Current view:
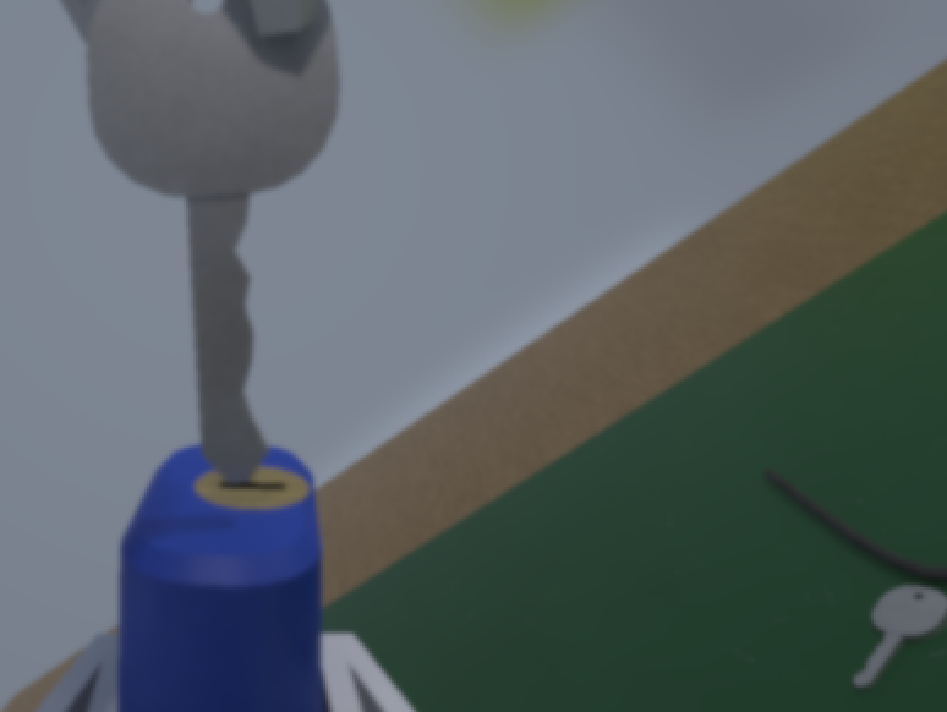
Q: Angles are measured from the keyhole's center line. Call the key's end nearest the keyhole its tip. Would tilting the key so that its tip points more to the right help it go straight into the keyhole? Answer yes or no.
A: no

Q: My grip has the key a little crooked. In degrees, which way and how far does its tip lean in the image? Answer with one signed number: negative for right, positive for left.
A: -4°

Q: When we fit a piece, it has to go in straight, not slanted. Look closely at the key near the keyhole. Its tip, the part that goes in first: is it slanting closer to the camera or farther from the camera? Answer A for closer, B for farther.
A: A

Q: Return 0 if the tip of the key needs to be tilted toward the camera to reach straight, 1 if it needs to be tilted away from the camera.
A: 1

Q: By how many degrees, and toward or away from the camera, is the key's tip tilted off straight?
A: 2 degrees, toward the camera.

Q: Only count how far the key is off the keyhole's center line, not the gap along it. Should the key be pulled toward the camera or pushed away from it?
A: pushed

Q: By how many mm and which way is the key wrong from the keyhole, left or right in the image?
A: 1 mm left

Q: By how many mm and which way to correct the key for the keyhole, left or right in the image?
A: 1 mm right

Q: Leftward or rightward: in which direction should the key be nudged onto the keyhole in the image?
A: Rightward
